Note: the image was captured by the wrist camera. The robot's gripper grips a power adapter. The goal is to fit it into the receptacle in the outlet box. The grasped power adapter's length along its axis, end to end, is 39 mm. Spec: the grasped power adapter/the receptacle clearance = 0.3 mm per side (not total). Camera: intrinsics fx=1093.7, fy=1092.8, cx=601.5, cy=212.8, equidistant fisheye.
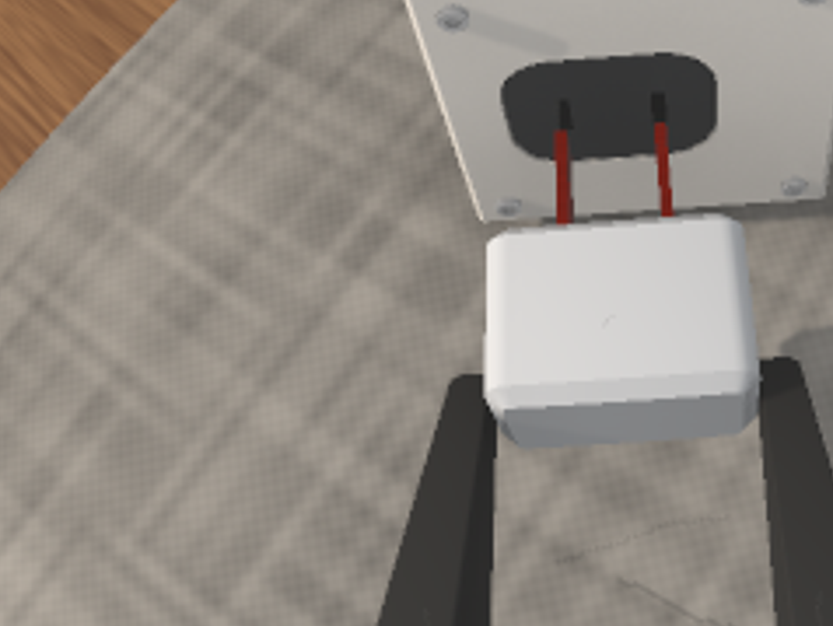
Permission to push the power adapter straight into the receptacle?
Yes. It's lined up and straight, so guide it straight in.

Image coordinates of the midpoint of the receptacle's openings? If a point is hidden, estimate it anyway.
(611, 111)

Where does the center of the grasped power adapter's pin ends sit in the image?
(612, 139)

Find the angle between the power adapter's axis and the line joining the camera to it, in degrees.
54

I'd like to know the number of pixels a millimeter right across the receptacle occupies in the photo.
7.5

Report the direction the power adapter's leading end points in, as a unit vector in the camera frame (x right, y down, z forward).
[-0.04, -0.85, 0.53]

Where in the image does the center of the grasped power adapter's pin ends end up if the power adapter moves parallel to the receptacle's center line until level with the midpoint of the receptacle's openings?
(611, 111)
